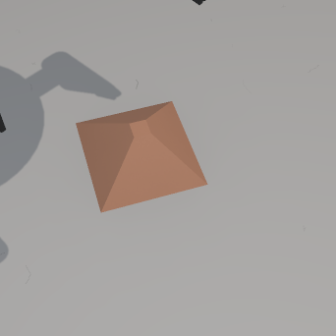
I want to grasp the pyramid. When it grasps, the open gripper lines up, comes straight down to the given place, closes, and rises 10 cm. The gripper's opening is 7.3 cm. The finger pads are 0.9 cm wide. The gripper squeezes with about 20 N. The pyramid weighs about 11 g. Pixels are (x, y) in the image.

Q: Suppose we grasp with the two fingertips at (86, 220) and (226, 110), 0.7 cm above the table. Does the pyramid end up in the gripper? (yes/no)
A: no
